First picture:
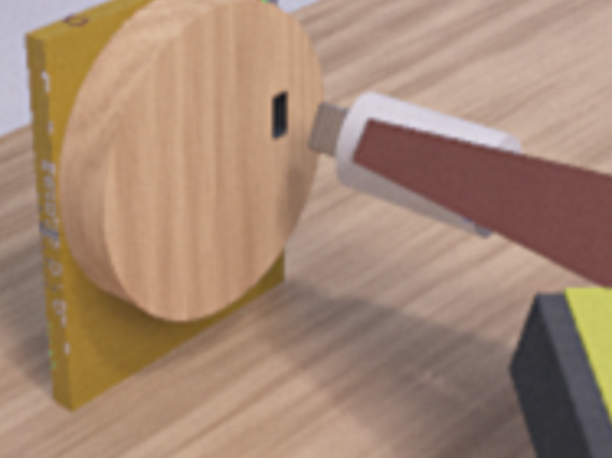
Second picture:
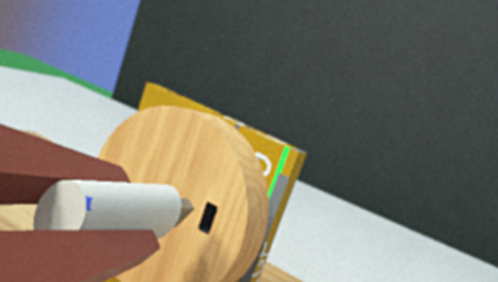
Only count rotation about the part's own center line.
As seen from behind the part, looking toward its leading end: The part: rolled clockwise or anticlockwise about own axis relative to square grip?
anticlockwise
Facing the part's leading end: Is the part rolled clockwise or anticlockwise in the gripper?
clockwise
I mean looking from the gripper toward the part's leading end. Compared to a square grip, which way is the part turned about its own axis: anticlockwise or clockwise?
anticlockwise
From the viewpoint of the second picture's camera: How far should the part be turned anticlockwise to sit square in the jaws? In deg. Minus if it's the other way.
-6
